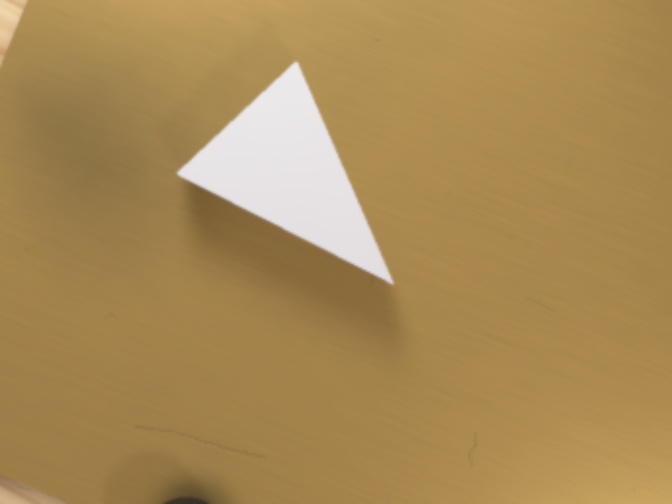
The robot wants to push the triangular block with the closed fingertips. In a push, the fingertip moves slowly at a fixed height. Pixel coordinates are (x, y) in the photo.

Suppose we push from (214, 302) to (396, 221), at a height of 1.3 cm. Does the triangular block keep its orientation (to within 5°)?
No.

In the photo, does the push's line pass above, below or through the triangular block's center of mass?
Below it

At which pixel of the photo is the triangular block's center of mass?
(290, 172)

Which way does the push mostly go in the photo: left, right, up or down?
right
